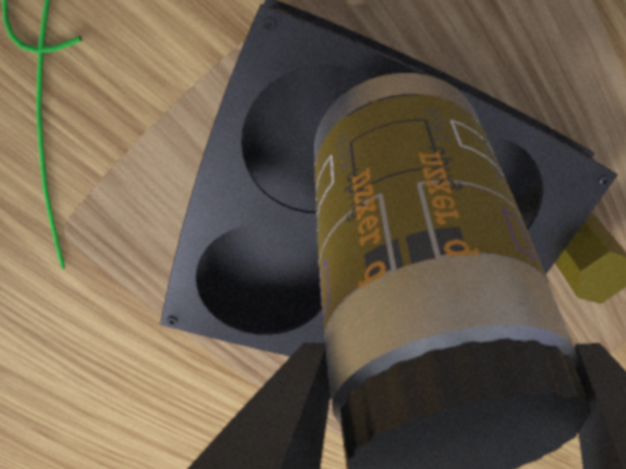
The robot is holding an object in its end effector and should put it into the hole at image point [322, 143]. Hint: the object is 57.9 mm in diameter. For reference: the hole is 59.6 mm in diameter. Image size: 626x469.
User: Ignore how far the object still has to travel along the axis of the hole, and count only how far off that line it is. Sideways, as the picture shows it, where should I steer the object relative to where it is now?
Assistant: Further left
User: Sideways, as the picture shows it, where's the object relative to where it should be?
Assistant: Too far right
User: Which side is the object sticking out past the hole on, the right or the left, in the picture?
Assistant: right
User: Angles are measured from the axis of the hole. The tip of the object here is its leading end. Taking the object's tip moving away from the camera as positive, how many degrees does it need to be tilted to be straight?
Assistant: 13°
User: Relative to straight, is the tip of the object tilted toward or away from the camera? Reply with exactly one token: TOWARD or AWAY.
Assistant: TOWARD
